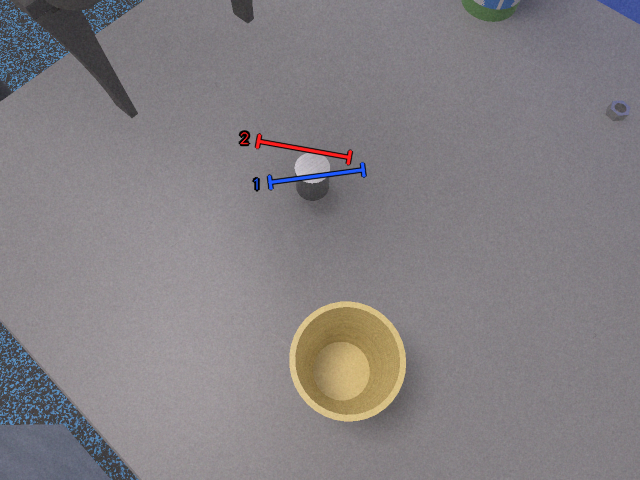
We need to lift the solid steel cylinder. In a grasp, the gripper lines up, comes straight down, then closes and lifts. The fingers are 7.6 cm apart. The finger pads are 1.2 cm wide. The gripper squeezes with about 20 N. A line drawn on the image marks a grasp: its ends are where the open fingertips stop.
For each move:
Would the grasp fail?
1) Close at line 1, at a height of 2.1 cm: No
